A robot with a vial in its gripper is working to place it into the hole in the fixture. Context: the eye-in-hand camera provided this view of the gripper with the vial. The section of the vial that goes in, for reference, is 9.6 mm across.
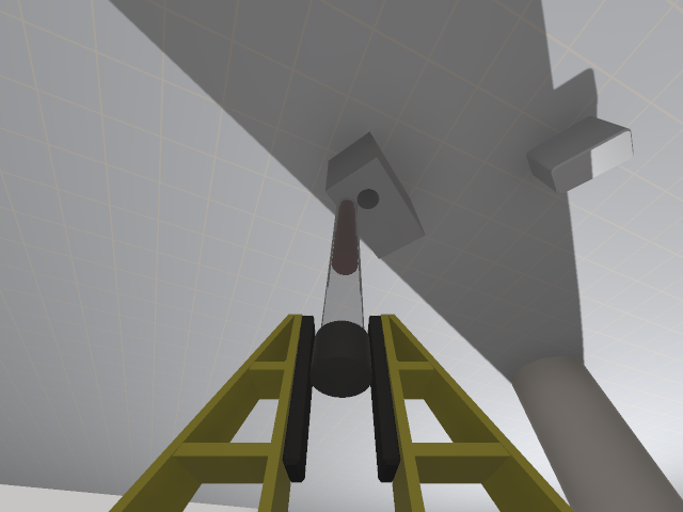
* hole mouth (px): (368, 199)
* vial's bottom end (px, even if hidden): (347, 207)
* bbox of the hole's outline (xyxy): [356, 188, 379, 209]
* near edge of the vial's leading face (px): (345, 197)
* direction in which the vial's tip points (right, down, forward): [0.03, -0.50, 0.86]
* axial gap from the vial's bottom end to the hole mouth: 7.8 mm
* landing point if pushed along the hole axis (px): (346, 199)
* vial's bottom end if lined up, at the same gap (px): (369, 207)

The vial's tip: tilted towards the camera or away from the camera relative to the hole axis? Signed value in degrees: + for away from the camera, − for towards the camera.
+8

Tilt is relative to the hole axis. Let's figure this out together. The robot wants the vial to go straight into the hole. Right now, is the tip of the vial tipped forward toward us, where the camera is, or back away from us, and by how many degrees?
Back away from us, 8 degrees.

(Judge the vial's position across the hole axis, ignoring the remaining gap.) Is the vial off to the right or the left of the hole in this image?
The left

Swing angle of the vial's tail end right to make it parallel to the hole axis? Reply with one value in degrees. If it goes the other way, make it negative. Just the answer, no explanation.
+1
